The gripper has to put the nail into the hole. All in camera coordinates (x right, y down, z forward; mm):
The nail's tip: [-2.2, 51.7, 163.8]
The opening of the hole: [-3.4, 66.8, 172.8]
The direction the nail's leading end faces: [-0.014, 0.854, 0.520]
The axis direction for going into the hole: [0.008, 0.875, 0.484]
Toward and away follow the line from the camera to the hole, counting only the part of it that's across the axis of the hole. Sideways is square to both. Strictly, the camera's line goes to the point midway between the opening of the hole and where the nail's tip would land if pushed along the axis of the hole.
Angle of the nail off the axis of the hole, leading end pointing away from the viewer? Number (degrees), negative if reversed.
2.4
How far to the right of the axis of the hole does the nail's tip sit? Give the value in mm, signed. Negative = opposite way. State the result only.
1.3
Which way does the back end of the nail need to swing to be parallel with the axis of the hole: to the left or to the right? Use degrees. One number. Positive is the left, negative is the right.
1.2
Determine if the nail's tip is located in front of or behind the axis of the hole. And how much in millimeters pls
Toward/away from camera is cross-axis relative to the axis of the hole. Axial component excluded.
0.6 mm in front
